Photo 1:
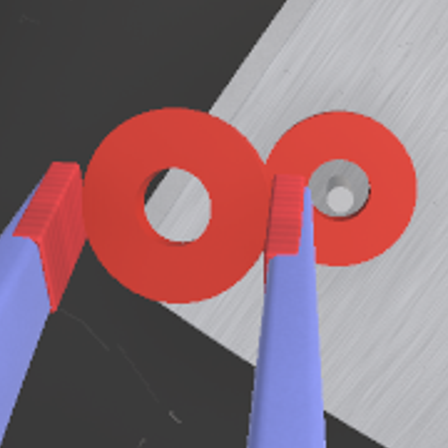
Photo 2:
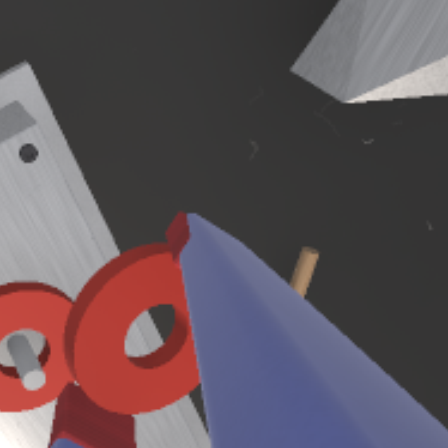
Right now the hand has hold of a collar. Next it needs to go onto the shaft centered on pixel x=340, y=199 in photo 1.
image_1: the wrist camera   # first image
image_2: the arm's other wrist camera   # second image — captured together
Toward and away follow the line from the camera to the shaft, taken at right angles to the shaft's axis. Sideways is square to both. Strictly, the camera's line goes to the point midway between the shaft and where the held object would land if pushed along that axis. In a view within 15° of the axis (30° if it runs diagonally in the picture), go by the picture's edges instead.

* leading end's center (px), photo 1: x=180, y=204
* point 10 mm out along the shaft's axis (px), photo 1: x=341, y=208
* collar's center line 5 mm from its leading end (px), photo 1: x=173, y=207
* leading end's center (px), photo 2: x=144, y=325
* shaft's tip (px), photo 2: x=34, y=380
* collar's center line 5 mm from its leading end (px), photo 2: x=155, y=335
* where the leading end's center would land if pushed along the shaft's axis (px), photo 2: x=108, y=276
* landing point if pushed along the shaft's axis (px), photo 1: x=197, y=185

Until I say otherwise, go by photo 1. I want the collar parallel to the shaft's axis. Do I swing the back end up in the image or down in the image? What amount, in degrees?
down, 4°

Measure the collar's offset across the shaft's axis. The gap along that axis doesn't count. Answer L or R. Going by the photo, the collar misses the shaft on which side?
L

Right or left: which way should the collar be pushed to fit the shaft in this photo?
It should be pushed to the right.

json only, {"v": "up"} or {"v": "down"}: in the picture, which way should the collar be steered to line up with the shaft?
{"v": "down"}

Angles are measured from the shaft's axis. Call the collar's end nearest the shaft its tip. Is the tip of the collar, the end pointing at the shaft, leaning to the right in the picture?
Yes

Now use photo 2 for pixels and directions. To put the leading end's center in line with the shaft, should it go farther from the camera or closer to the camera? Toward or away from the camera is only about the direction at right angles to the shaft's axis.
farther

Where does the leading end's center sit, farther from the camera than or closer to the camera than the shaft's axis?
closer
